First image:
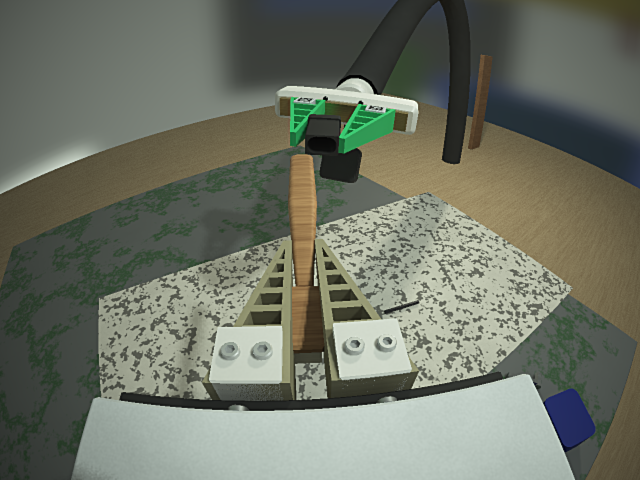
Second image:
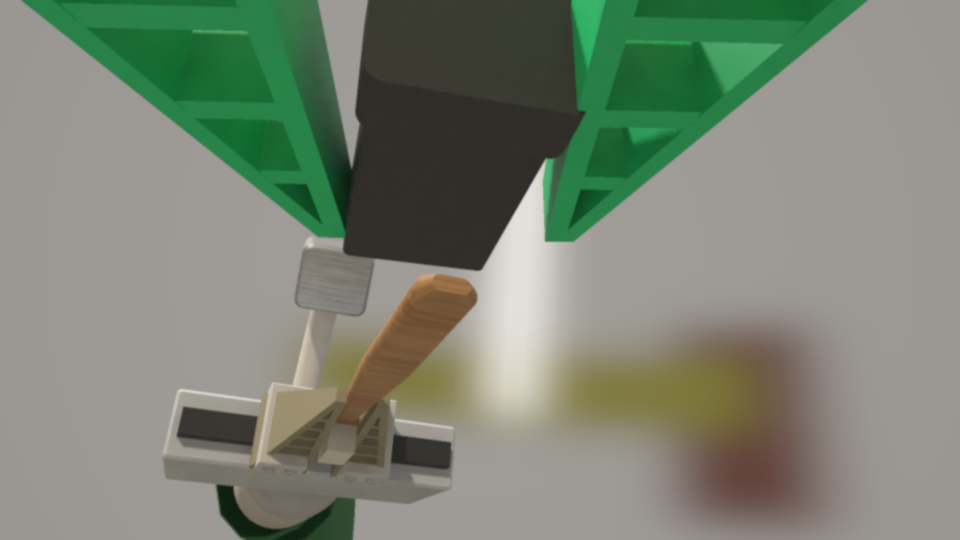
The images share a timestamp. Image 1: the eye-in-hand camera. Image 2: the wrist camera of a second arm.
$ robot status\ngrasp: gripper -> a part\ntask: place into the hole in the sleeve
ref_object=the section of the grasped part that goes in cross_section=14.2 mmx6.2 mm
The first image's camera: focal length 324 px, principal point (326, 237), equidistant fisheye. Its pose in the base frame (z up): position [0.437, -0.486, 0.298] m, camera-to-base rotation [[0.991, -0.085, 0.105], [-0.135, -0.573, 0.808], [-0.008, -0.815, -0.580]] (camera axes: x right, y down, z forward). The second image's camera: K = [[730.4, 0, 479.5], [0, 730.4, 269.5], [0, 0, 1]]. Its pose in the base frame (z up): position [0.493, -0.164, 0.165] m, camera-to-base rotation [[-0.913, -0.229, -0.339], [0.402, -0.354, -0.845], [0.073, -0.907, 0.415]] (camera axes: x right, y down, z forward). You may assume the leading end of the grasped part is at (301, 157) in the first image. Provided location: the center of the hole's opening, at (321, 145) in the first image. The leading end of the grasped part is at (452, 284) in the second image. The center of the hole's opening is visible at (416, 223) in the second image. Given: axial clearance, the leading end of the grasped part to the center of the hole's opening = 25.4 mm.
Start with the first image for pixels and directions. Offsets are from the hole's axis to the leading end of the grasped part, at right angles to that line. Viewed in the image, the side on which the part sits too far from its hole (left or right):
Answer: Left

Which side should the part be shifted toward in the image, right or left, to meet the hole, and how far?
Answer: Right, 12 mm

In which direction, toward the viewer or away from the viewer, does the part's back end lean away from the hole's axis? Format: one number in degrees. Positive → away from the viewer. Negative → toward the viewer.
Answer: -1

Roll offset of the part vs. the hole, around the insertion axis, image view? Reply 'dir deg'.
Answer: ccw 2
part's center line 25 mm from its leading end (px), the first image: (301, 175)
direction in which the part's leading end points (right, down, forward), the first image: [-0.07, -0.62, 0.78]
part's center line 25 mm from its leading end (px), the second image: (418, 326)
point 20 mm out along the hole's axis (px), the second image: (398, 273)
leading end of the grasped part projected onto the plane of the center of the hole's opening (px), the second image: (483, 223)
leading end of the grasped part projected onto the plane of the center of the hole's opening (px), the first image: (305, 142)
